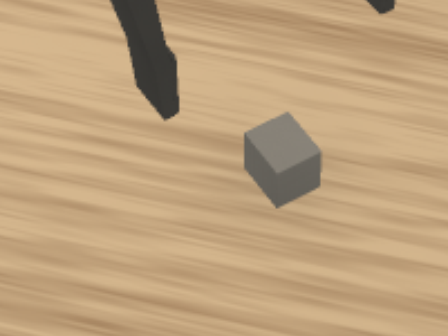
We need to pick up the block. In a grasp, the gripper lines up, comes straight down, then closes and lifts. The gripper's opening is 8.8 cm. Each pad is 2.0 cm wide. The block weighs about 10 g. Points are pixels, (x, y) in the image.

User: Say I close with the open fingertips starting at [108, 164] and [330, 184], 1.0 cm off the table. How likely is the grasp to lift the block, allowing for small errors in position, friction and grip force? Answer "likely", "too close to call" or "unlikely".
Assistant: too close to call
